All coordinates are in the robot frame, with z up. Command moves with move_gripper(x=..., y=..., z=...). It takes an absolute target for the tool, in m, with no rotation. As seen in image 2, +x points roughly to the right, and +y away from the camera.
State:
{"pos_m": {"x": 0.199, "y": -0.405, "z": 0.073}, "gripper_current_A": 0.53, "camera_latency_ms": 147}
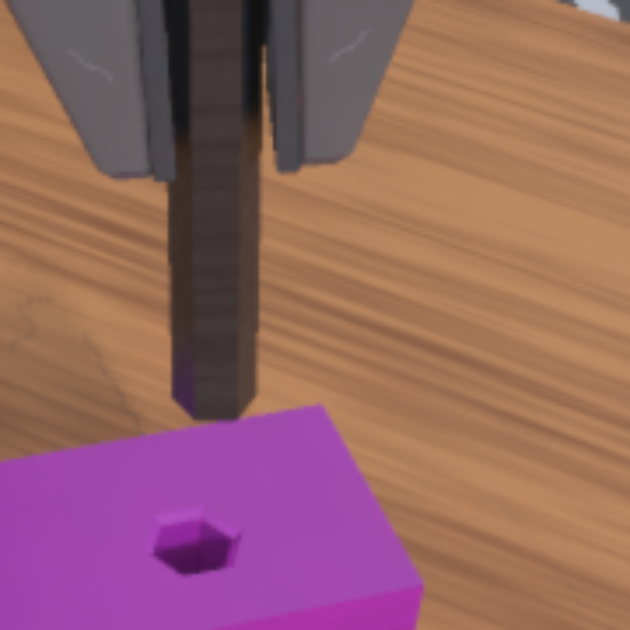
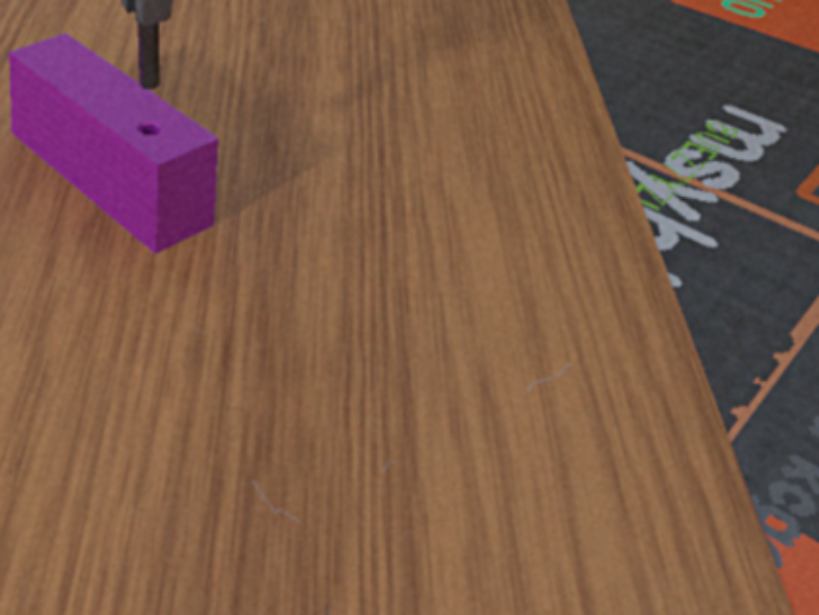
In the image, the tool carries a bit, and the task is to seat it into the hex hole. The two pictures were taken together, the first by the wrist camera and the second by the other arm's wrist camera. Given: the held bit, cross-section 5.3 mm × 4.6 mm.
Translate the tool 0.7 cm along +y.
move_gripper(x=0.199, y=-0.398, z=0.073)
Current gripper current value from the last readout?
0.53 A
